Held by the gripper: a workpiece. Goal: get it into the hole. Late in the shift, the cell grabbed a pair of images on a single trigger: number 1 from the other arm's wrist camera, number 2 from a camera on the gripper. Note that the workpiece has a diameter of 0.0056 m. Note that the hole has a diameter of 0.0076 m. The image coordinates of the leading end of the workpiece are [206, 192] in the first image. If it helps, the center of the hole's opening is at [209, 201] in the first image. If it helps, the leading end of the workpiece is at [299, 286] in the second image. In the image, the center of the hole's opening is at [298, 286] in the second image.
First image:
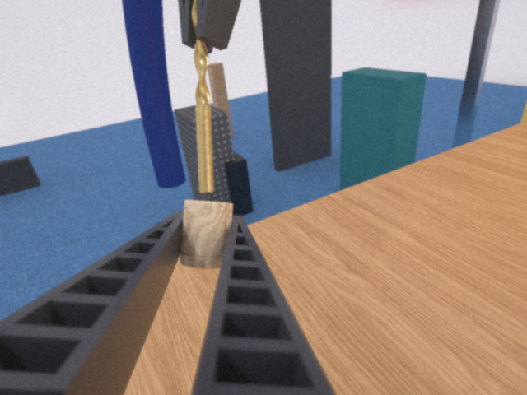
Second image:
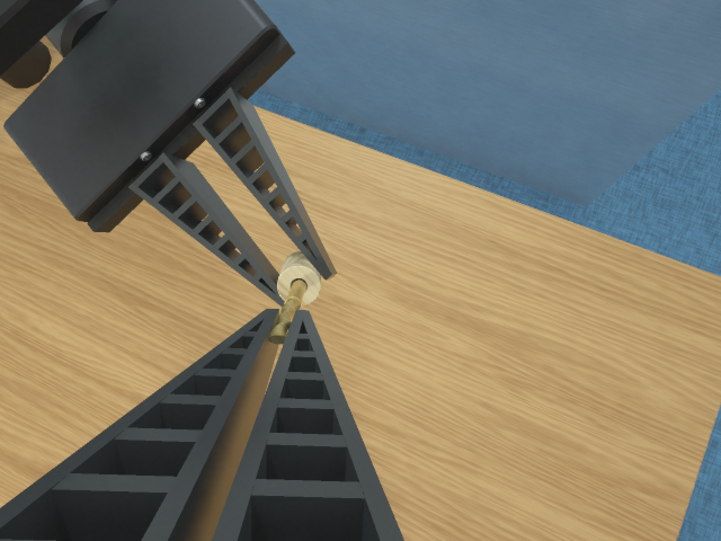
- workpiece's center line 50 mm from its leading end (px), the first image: [201, 56]
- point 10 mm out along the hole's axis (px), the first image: [211, 175]
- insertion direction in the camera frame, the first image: [-0.08, 1.00, -0.01]
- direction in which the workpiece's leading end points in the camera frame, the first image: [0.02, 0.99, 0.12]
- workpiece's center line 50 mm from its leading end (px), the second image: [287, 316]
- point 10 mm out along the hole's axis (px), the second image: [297, 295]
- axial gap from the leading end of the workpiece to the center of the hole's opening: 3 mm
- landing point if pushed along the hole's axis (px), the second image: [299, 283]
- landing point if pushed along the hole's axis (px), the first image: [205, 201]

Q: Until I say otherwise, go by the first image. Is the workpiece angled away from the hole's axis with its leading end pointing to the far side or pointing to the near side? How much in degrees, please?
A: far side, 6.3°

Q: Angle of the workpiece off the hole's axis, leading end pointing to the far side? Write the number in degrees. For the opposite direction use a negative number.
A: 6.3

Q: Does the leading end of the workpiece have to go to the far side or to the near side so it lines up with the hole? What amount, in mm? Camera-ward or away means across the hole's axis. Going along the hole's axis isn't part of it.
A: far side, 1 mm

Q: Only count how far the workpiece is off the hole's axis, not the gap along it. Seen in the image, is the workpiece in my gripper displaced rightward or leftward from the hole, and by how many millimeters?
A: Leftward, 1 mm

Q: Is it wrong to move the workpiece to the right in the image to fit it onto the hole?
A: No

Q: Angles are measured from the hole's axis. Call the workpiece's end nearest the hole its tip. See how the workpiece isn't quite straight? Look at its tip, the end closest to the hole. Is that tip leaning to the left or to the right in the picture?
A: Right

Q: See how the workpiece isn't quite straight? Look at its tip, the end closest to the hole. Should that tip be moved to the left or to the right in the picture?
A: Left

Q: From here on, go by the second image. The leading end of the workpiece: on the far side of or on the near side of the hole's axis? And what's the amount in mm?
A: near side, 1 mm
